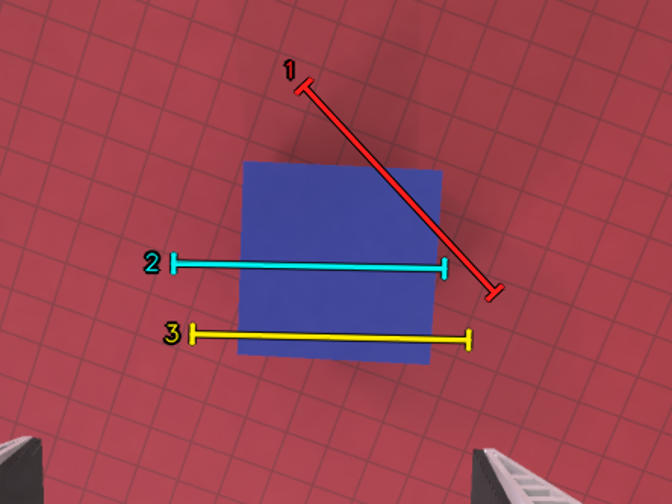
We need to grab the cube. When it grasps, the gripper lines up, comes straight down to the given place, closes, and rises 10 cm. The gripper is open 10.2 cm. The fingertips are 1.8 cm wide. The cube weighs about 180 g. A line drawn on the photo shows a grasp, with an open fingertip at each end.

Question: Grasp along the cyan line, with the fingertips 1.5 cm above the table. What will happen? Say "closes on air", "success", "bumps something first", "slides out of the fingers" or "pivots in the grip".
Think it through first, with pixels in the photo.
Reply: Open fingertips: (173, 263) and (444, 268)
Way in: clear.
The fingers overlap it by 4.4 cm from their tips.
Width at the pads: 5.8 cm
Once gripped, the pads press on it head-on.
Weight: about 180 g
Center of mass: (338, 252), 0.7 cm horizontally from the middle of where it's gripped
The pads can hold that.
Answer: success
